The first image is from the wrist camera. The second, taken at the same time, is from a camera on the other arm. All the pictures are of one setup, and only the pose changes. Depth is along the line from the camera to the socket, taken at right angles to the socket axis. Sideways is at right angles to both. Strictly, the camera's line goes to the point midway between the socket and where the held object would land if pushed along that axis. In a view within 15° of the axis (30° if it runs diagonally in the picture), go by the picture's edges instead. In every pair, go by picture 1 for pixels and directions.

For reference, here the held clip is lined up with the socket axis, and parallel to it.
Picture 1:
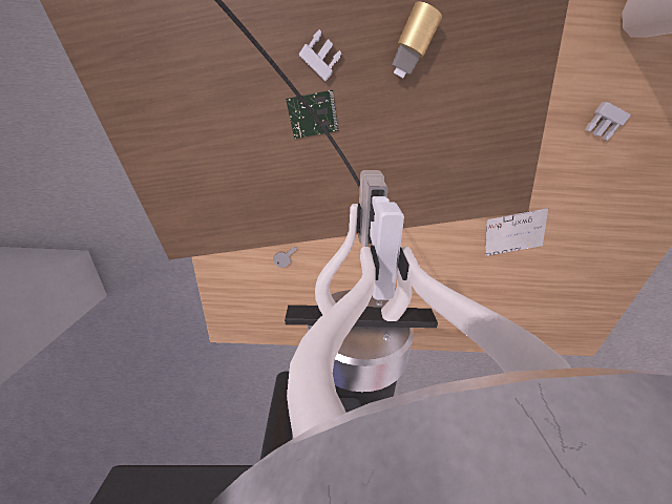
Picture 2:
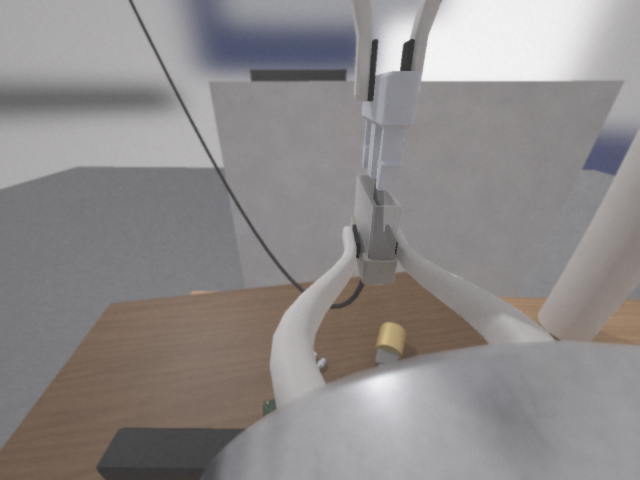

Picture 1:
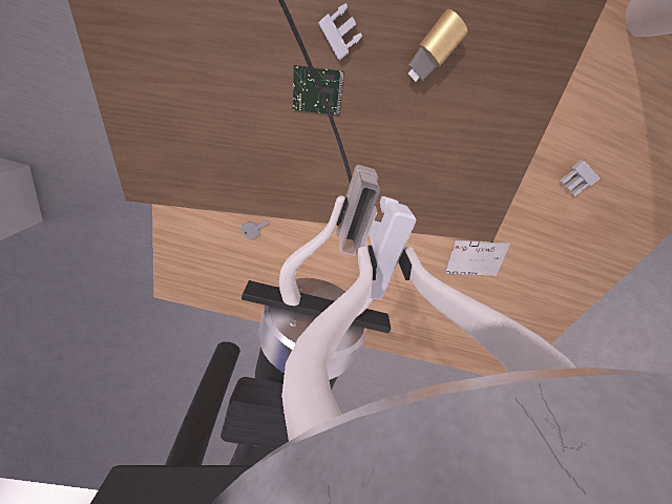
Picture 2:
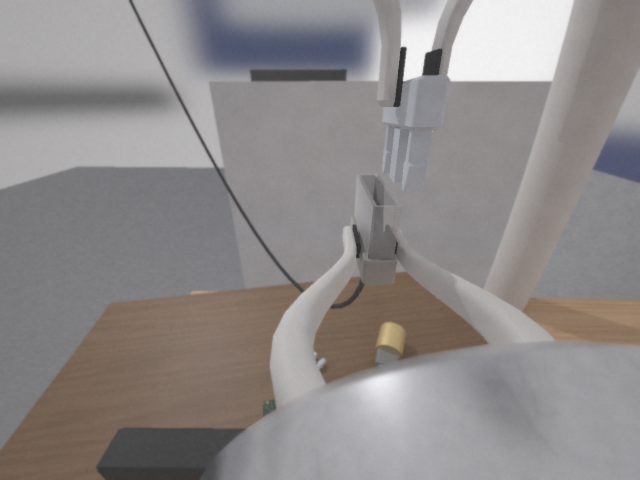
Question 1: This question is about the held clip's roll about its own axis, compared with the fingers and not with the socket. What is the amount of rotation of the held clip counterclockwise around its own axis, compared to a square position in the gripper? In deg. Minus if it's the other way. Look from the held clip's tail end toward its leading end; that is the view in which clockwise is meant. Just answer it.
-15
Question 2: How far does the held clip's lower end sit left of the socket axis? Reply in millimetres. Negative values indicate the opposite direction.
-8.9
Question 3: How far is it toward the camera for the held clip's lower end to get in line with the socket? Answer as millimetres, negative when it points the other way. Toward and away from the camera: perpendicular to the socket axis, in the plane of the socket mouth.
3.8
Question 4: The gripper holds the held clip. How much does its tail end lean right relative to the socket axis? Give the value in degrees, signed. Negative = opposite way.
1
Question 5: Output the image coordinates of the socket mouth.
[358, 222]

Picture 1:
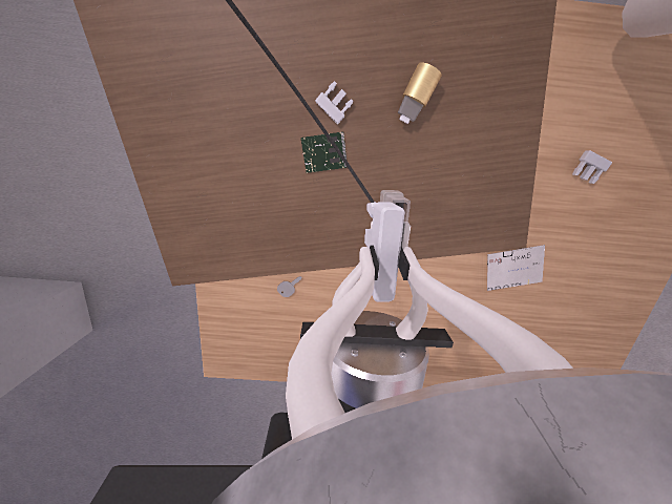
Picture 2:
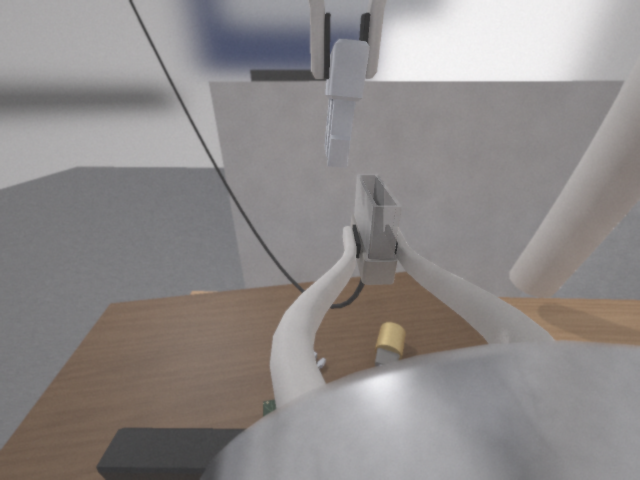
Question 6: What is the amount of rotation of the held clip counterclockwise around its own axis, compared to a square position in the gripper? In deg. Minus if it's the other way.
-2
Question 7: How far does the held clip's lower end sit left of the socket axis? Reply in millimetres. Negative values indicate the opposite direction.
17.0
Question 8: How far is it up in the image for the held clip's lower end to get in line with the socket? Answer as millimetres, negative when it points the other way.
-3.7
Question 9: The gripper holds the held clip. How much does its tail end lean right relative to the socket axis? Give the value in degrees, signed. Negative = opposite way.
5
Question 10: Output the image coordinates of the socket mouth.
[397, 236]

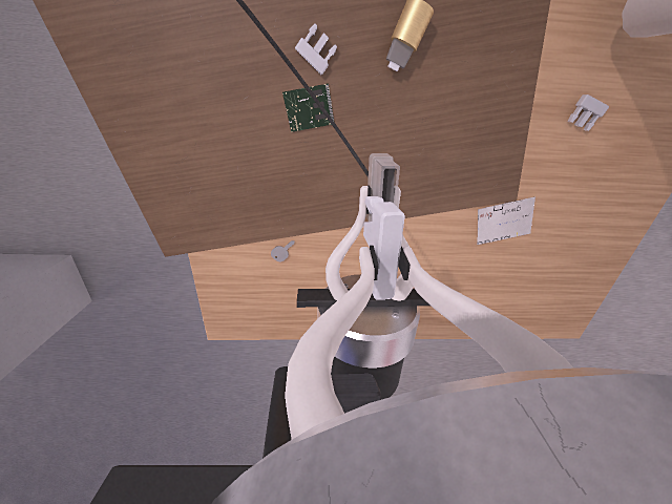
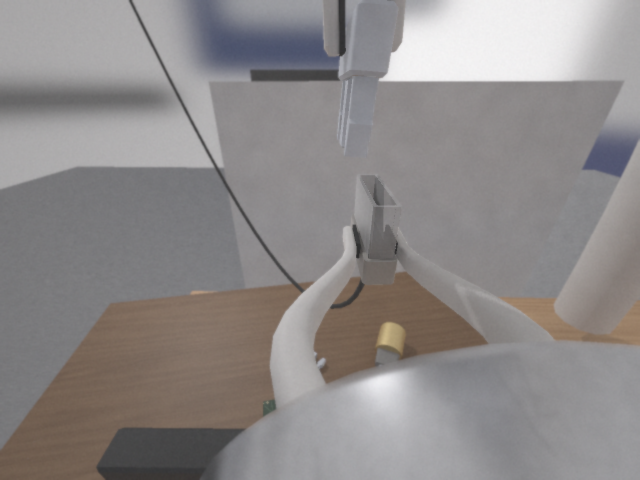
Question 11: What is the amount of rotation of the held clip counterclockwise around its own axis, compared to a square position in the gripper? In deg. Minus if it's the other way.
0
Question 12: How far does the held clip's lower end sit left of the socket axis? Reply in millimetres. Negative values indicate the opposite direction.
14.7
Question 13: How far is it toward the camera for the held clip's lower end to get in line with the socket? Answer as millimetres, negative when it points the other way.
0.4
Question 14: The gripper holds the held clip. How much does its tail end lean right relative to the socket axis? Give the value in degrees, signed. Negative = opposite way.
4
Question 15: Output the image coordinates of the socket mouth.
[387, 203]

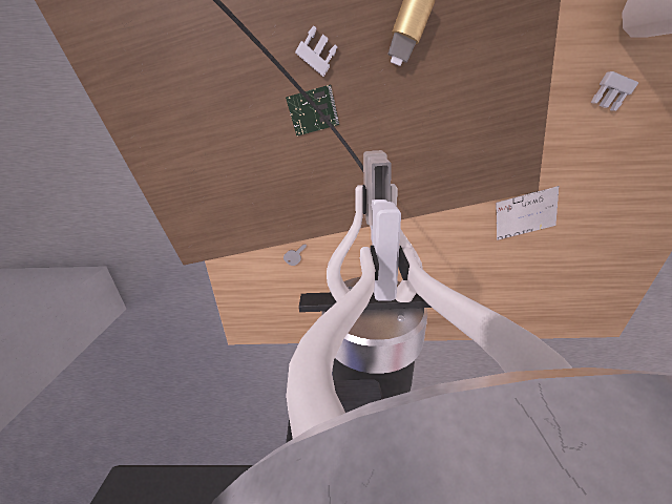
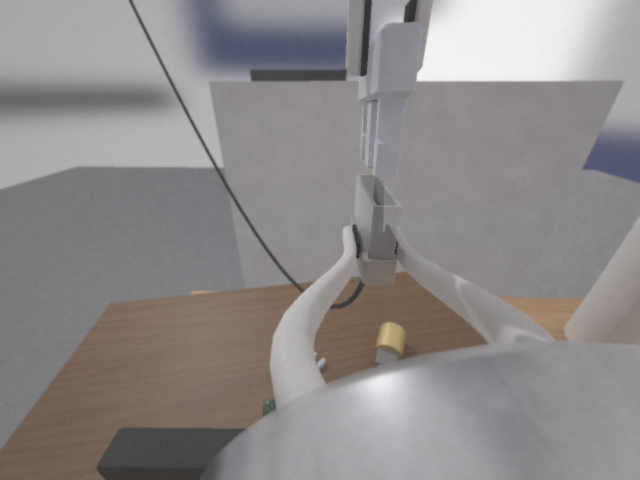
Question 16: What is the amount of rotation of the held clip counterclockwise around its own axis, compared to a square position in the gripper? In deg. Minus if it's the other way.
3
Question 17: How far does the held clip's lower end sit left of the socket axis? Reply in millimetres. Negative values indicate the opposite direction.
7.8
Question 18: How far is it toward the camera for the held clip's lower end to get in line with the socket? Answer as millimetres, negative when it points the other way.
10.2
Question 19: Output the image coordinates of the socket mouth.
[381, 201]

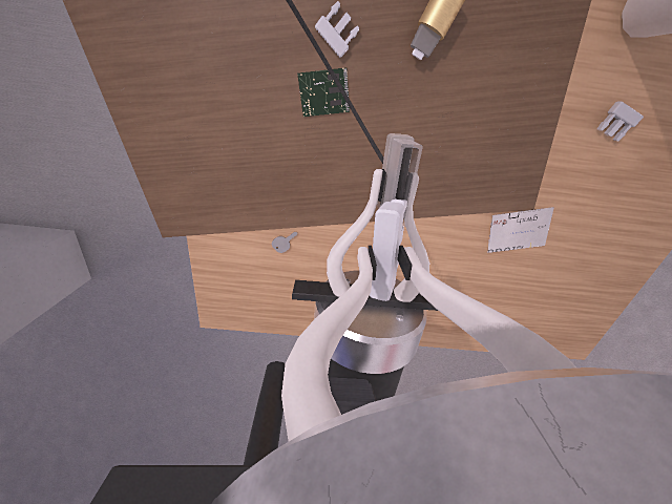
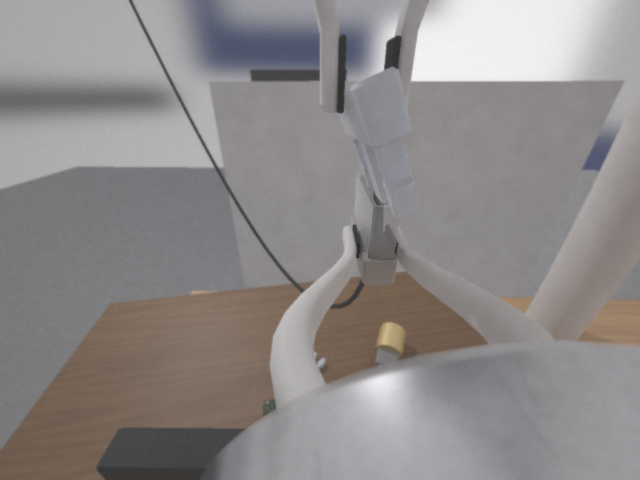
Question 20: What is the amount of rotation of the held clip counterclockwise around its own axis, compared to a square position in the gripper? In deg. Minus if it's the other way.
-1
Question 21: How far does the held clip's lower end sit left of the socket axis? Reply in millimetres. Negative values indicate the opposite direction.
14.0
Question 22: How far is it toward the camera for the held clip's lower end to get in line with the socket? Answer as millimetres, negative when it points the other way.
16.7
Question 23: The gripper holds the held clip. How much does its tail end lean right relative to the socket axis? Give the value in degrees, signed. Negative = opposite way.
-15
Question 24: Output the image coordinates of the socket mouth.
[404, 188]
